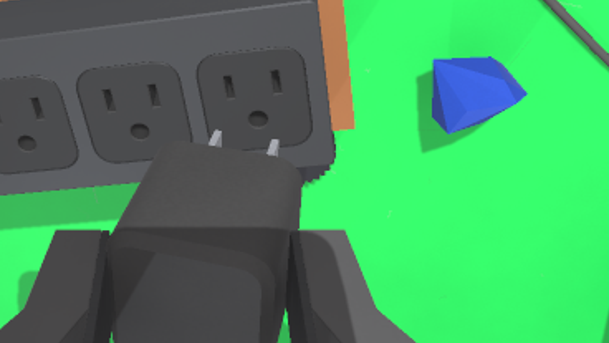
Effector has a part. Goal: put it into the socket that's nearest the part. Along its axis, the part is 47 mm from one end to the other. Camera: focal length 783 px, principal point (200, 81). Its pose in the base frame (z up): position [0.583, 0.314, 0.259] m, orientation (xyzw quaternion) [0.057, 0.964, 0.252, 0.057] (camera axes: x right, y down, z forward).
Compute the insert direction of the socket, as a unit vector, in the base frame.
[0.00, 0.00, -1.00]
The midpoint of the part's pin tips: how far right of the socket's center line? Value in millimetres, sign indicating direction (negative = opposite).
-1.5
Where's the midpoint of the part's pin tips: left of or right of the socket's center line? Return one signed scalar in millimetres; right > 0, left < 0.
-1.5
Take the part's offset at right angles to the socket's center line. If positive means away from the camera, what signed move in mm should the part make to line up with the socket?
+6.9 mm
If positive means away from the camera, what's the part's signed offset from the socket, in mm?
-6.9 mm
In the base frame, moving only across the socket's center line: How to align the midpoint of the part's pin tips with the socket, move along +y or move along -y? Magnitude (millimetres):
7.1 mm +y
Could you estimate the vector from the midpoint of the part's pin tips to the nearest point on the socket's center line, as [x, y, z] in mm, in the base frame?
[-0.5, 7.1, 0.0]
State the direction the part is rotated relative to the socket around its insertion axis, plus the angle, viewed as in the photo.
clockwise, 10°
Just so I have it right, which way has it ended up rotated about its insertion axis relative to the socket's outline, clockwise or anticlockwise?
Clockwise
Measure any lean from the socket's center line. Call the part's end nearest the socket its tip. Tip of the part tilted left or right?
Right
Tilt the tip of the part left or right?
Left
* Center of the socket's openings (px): (255, 101)
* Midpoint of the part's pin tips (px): (246, 164)
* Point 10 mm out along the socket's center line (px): (254, 121)
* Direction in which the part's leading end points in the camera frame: [0.27, -0.49, 0.83]
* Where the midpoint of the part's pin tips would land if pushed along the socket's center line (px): (250, 78)
